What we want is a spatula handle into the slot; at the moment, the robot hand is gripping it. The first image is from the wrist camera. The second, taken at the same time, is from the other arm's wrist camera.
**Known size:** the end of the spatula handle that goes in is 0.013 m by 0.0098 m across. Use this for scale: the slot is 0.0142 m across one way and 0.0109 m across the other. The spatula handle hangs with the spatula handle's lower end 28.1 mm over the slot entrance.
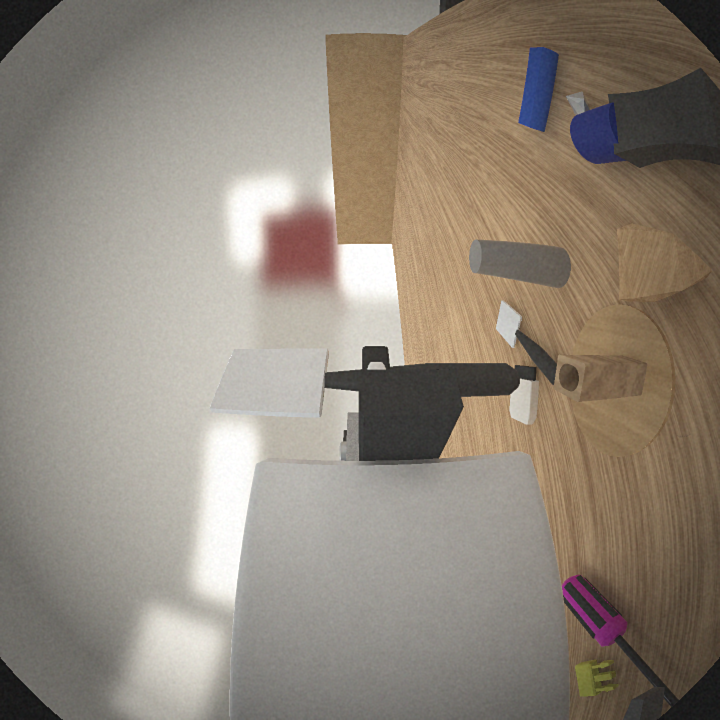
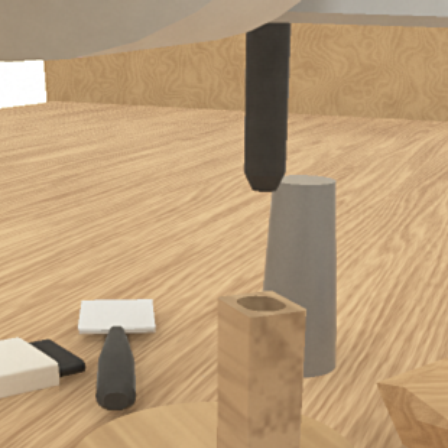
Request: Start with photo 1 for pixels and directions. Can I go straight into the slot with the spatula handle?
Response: Not yet. Roll the spatula handle 32.5 deg anticlockwise, as seen from its back end. Then guide it straight in.

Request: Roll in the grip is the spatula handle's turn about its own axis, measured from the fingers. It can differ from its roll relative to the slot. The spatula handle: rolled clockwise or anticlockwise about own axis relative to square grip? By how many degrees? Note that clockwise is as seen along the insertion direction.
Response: 0.4 deg anticlockwise
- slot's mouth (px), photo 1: [568, 377]
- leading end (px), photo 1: [515, 378]
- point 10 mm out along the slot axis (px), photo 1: [551, 377]
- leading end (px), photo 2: [264, 189]
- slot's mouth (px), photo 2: [261, 303]
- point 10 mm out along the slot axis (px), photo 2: [262, 264]
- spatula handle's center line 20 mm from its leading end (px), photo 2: [266, 99]
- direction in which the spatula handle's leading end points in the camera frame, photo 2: [-0.02, 0.91, 0.42]
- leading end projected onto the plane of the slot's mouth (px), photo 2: [261, 303]
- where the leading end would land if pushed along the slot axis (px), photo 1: [568, 377]
